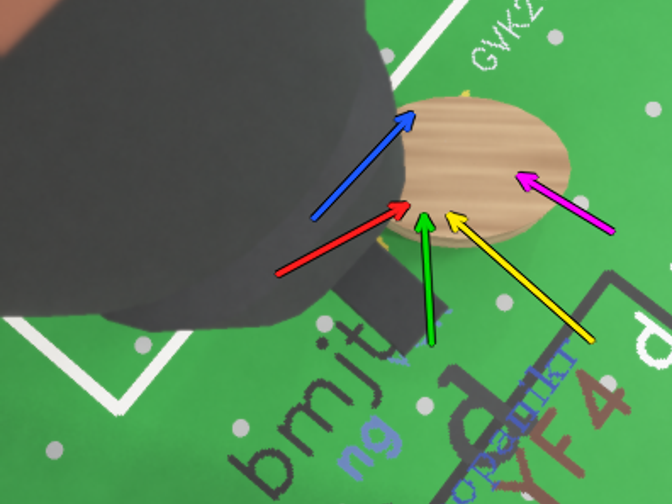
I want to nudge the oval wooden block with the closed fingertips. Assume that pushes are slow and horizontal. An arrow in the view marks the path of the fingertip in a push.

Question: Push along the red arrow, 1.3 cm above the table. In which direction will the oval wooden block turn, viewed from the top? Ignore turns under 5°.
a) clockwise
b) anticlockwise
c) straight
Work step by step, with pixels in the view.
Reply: The push goes from [278, 274] to [406, 205].
In the view, it goes mostly right.
The center of mass is at [458, 175].
The push's line passes through the center of mass.
Pushing right, through the center of mass, slides it with almost no turn.
Answer: c
